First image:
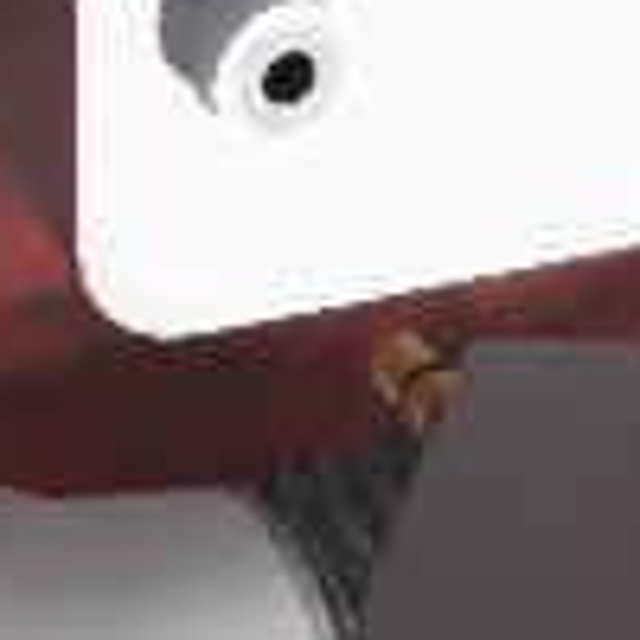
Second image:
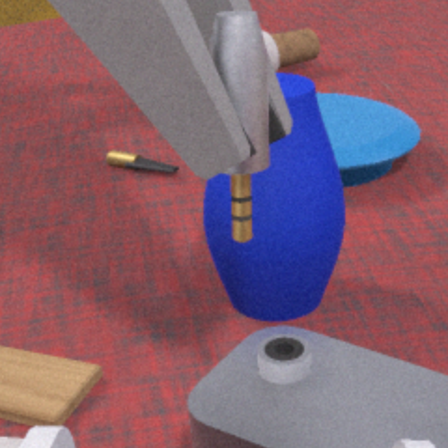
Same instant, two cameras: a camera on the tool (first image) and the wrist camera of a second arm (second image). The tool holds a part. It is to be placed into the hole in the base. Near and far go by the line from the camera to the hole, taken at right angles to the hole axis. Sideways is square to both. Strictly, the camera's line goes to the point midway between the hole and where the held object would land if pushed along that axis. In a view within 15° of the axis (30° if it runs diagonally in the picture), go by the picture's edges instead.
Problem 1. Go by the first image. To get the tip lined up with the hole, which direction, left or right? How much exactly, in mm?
7.0 mm right
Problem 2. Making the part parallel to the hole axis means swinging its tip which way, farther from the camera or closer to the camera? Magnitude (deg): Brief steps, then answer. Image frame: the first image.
If it were straight, the part would be seen about 46° from end-on
It's seen about 40° from end-on
Its tail end leans 46 - 40 = 6° closer to the camera, so its tip points farther from the camera
So: 6° closer
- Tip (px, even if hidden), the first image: (391, 354)
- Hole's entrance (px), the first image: (289, 78)
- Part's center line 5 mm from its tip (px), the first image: (431, 396)
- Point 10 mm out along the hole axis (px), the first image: (362, 152)
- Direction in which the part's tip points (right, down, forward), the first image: [-0.51, -0.54, 0.67]
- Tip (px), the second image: (242, 239)
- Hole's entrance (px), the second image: (284, 349)
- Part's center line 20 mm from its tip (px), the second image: (239, 132)
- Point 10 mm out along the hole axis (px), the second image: (283, 305)
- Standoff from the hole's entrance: 24.7 mm
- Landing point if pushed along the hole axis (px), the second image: (248, 352)
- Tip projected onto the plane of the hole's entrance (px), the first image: (206, 149)
